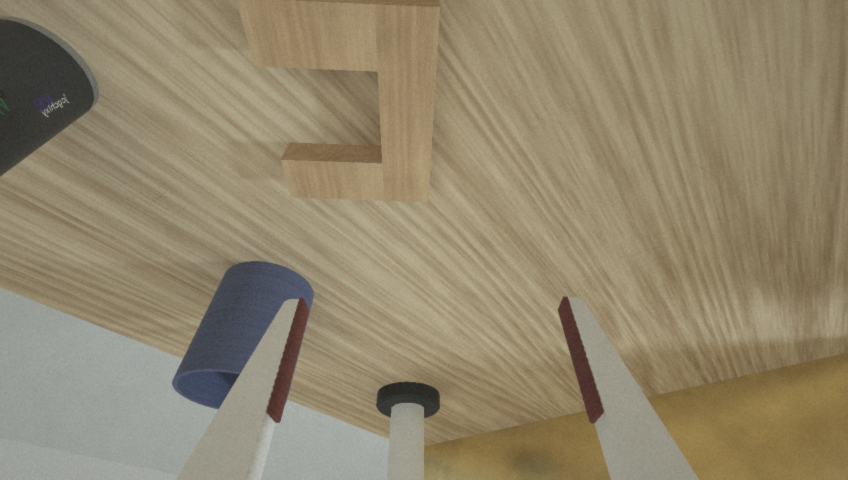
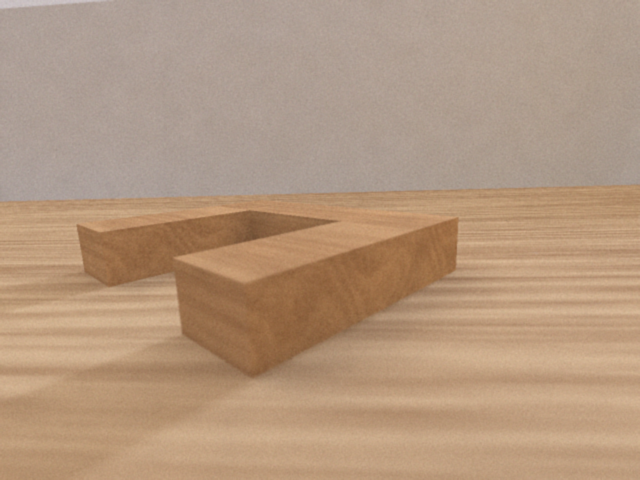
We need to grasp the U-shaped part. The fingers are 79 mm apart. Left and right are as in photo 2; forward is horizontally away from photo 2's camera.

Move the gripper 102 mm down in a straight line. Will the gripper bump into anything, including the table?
No.
